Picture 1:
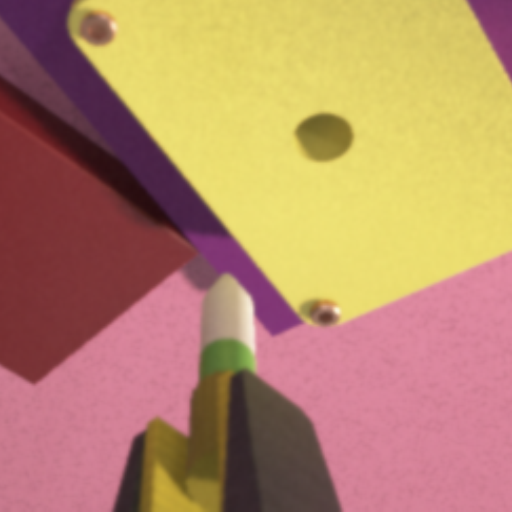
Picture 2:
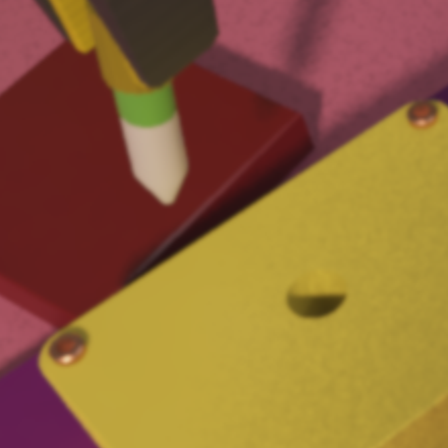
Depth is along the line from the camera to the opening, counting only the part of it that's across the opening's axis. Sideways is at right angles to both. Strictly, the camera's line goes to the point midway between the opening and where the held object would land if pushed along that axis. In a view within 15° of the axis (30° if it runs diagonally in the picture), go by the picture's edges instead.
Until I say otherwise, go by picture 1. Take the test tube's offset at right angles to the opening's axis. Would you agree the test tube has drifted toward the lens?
No

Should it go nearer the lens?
Yes

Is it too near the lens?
No

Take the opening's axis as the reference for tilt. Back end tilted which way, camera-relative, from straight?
Toward the camera.

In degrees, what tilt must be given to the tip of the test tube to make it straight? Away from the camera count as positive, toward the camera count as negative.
-11°

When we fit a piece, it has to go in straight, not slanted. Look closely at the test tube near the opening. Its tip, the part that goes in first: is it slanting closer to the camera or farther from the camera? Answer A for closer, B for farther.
B

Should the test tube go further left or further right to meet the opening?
right
